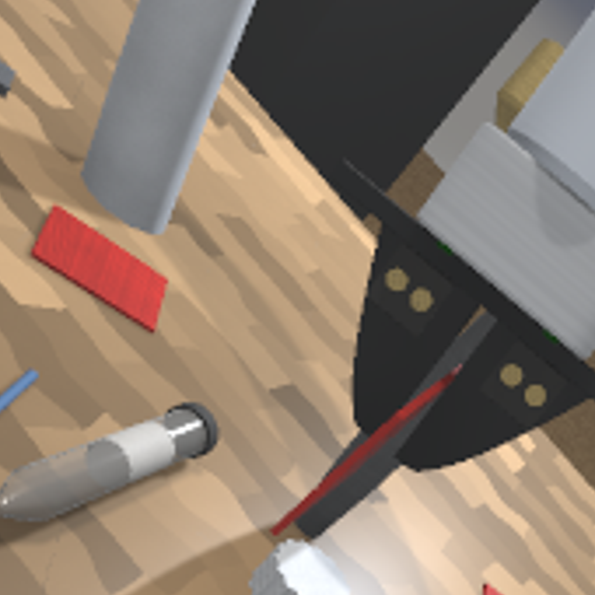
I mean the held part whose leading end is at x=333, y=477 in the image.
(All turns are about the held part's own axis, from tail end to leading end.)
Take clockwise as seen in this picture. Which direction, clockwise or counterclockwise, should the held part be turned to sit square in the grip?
counterclockwise
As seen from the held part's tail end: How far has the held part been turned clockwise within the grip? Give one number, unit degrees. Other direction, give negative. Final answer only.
-11
